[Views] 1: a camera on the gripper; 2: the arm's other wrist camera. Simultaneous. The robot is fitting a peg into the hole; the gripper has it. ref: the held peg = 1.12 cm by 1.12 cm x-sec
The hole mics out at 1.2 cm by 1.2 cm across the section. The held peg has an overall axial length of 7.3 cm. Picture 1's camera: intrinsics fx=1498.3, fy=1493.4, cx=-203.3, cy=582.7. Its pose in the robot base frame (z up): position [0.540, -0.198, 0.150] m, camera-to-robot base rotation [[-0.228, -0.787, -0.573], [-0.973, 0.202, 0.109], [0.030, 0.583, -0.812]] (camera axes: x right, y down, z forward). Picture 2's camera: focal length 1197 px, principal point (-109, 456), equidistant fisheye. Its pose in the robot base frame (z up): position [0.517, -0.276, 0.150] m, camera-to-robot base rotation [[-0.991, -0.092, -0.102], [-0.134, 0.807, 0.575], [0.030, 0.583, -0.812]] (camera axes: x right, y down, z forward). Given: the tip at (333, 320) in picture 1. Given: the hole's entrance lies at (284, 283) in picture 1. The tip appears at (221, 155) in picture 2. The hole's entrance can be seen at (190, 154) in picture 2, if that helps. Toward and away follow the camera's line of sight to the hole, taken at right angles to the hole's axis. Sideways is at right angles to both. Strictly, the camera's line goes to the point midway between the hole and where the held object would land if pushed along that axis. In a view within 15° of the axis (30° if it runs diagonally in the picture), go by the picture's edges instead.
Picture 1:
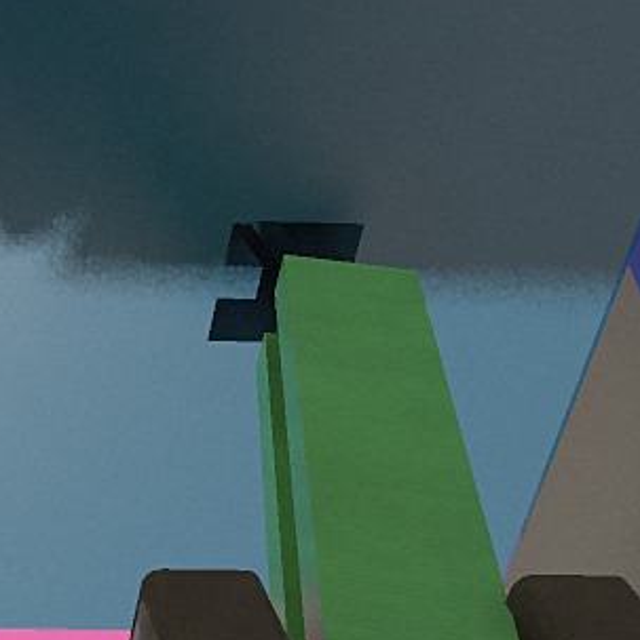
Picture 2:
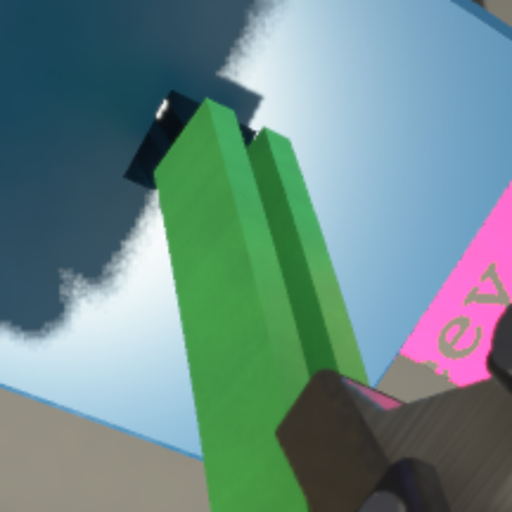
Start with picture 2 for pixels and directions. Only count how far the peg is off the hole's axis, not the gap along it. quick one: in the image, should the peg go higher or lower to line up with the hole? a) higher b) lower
b
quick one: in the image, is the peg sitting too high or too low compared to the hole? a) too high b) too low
a
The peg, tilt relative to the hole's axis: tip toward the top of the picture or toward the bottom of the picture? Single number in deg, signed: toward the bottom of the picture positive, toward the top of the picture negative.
-13
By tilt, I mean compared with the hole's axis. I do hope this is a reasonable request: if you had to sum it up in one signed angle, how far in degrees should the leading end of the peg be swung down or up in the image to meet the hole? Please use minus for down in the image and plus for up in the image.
-13°
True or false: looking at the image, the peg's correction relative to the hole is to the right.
False
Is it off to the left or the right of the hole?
right
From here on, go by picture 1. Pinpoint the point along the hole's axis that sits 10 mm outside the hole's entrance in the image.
(318, 331)
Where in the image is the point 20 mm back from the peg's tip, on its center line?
(351, 430)
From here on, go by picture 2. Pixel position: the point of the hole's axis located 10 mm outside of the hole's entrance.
(213, 187)
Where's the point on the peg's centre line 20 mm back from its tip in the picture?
(251, 270)
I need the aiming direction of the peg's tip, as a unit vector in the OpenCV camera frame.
[0.06, -0.75, 0.66]
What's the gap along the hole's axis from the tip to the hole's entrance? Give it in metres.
0.0061 m
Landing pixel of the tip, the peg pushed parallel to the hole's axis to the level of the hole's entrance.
(207, 136)
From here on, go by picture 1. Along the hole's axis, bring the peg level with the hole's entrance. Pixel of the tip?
(312, 291)
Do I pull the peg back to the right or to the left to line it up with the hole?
left
